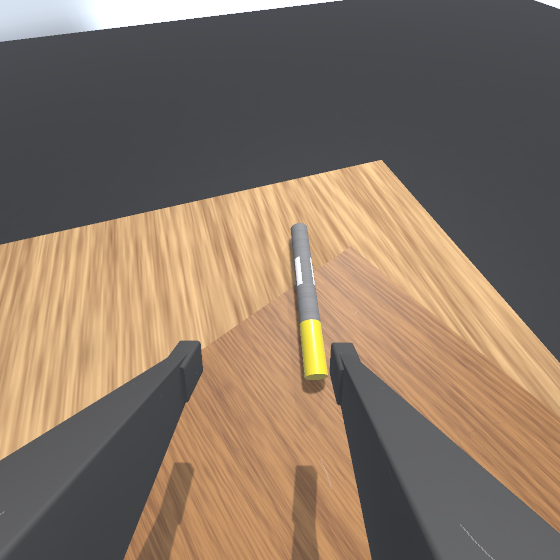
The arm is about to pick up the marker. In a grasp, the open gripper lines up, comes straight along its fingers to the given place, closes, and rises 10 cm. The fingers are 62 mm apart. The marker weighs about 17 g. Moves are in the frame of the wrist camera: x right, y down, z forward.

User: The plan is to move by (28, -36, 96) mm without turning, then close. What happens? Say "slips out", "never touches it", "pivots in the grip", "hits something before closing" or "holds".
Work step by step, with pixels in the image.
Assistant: Open fingertips: (268, 281) and (343, 282)
Their height above the table: 14 mm
Way in: clear.
The fingers overlap it by 13 mm from their tips.
Width at the pads: 15 mm
Once gripped, the pads press on it about 5° from head-on.
Weight: about 17 g
Center of mass: (306, 291)
The pads can hold that.
Answer: holds

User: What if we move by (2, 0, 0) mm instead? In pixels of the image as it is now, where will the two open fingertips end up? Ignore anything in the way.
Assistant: (206, 356) and (334, 358)

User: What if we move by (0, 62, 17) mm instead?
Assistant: (210, 460) and (324, 463)

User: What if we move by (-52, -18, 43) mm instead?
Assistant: (139, 311) and (236, 312)

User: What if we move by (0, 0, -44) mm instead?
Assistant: (166, 392) and (353, 395)

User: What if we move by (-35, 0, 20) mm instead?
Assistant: (148, 346) and (259, 348)

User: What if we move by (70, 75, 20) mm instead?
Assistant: (338, 481) and (451, 484)

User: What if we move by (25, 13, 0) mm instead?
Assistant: (253, 382) and (382, 384)

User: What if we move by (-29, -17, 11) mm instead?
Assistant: (152, 318) and (270, 319)
